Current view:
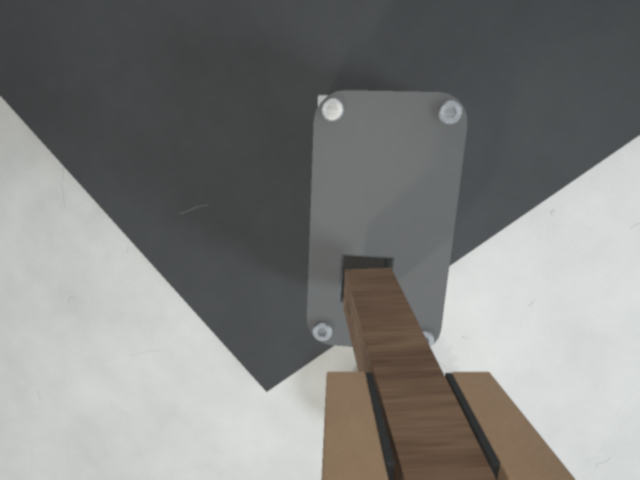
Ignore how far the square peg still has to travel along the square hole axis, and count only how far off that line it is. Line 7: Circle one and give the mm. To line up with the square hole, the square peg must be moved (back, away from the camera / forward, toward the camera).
Back, away from the camera, 0.8 mm
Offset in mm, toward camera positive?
0.8 mm
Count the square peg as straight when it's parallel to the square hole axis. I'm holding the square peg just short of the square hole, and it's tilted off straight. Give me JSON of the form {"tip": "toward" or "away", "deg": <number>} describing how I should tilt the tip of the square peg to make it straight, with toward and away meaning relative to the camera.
{"tip": "away", "deg": 14}
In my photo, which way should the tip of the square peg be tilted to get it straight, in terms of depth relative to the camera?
Away from the camera
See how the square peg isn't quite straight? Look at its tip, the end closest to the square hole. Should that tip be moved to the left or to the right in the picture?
Right
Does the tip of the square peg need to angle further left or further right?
Further right
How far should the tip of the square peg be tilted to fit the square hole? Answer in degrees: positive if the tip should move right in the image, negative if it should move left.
+9°
